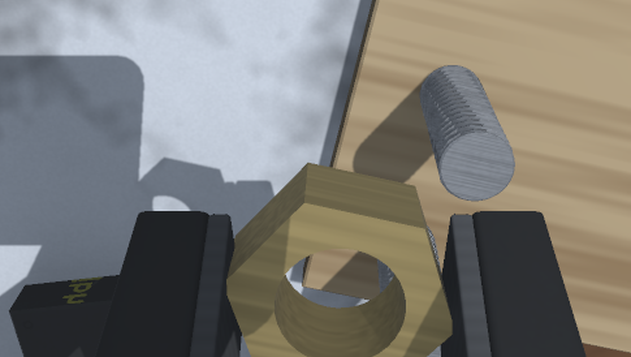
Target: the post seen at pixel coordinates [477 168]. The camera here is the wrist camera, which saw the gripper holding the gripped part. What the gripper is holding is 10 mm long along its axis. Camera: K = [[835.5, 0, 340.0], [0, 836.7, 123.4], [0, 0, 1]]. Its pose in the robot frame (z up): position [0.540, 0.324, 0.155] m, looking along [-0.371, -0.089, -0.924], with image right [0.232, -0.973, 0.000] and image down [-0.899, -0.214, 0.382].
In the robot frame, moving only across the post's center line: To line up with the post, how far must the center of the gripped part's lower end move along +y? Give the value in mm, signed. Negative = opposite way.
-22

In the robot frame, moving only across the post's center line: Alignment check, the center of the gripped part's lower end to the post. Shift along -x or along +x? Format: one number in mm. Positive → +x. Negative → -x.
-3

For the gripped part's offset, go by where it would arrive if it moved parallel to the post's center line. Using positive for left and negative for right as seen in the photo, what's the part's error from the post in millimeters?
+19 mm

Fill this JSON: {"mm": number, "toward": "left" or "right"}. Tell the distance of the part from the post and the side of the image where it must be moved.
{"mm": 19, "toward": "right"}

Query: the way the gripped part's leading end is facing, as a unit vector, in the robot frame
[-0.07, -0.01, -1.00]

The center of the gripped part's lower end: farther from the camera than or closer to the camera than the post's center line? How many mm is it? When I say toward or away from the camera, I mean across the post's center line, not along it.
Closer, 12 mm

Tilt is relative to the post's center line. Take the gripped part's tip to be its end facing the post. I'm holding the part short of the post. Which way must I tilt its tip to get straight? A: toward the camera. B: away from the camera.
A

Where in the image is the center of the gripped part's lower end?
(340, 256)

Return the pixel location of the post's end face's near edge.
(471, 133)

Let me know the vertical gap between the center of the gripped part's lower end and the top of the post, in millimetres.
39 mm

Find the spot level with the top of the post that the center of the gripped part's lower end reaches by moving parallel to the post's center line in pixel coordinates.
(340, 117)
